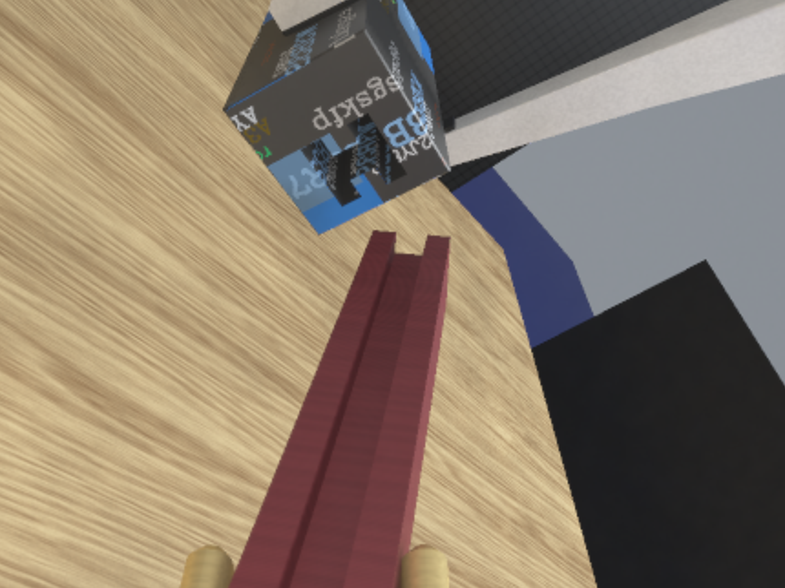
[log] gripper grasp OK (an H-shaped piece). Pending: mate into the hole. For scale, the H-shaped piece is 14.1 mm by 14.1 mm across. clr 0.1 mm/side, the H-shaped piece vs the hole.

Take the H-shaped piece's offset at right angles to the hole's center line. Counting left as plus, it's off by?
-10 mm
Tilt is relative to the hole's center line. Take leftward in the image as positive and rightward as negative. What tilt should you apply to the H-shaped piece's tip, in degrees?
9.6°
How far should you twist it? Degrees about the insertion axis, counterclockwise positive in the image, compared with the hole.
+30.3
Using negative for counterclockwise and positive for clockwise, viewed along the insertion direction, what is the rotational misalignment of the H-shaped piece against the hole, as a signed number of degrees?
+30.3°
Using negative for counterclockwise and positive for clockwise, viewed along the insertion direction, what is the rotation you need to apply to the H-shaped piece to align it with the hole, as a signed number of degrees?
-30.3°
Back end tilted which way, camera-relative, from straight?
Toward the camera.
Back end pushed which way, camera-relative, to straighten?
Away from the camera.
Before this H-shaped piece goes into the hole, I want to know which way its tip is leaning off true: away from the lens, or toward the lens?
Away from the lens
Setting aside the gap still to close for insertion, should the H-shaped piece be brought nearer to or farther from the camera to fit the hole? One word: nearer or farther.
nearer
